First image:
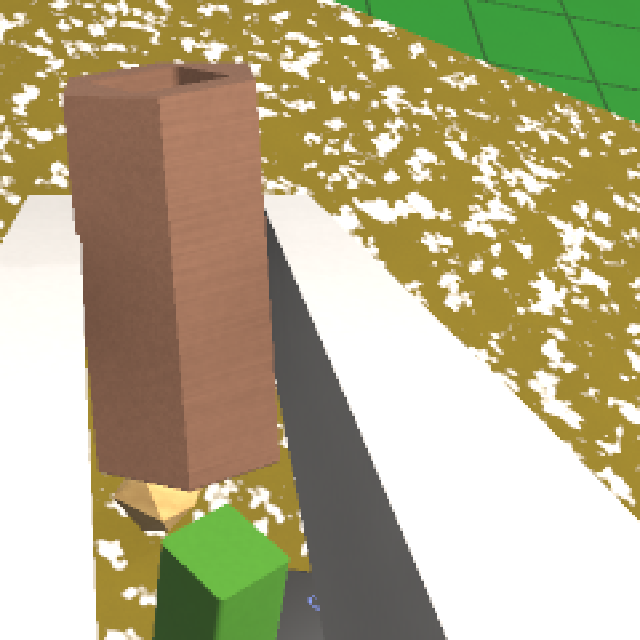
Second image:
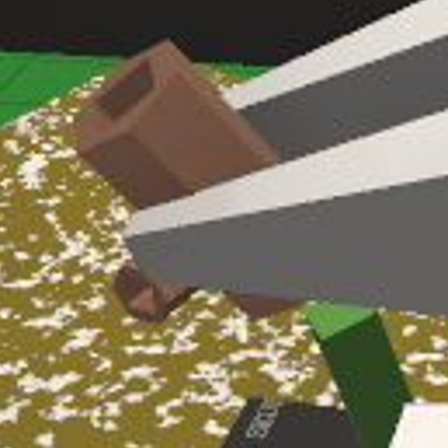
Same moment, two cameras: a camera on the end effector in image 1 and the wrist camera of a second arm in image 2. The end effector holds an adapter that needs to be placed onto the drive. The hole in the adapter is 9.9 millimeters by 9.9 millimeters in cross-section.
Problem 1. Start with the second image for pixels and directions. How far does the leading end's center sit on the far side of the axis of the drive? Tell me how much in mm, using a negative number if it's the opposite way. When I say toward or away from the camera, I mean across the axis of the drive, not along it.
-3.1
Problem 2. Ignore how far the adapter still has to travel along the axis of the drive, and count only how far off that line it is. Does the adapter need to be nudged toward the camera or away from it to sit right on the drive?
Away from it
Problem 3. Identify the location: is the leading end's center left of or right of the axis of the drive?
left
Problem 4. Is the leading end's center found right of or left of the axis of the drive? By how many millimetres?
left, 3.8 mm
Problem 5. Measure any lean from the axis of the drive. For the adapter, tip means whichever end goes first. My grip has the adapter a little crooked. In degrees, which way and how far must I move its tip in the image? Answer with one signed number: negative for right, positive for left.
18°
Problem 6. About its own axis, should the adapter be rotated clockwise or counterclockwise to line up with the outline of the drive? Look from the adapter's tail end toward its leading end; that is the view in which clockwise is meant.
counterclockwise
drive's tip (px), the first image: [224, 549]
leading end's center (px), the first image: [187, 445]
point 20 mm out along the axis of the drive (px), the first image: [244, 395]
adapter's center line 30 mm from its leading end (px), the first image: [163, 145]
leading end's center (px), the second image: [293, 268]
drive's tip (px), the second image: [339, 309]
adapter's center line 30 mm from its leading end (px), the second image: [155, 128]
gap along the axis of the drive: 12.0 mm
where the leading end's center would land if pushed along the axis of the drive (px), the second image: [321, 331]
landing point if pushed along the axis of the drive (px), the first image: [178, 535]
